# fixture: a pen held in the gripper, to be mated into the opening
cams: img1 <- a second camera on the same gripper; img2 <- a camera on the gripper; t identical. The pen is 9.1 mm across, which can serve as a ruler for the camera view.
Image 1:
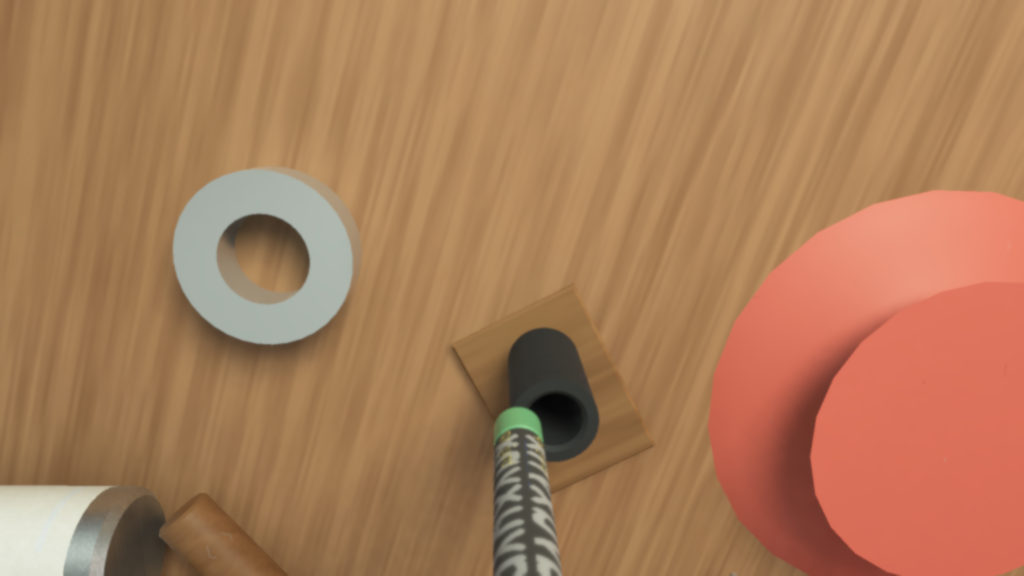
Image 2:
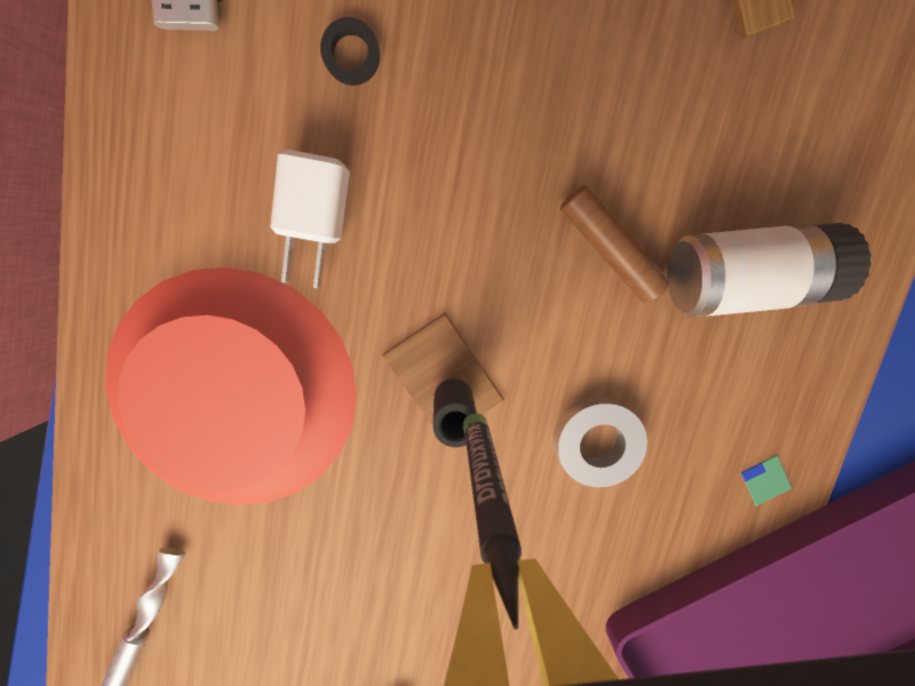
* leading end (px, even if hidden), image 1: (517, 426)
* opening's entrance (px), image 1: (554, 421)
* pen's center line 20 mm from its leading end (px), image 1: (520, 479)
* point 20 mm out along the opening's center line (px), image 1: (564, 472)
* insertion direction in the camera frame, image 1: [-0.02, -0.24, 0.97]
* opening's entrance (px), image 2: (455, 425)
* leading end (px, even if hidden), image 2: (475, 423)
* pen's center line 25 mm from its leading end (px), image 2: (481, 451)
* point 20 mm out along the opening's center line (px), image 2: (457, 447)
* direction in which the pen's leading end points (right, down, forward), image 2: [-0.02, -0.20, 0.98]
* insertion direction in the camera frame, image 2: [-0.02, -0.20, 0.98]
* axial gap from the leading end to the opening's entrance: 1 mm
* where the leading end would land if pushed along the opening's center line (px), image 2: (475, 422)
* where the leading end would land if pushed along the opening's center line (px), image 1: (517, 423)
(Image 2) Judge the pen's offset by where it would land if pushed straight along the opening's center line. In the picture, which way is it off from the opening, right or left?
right
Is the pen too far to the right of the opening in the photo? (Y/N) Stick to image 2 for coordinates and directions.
Y
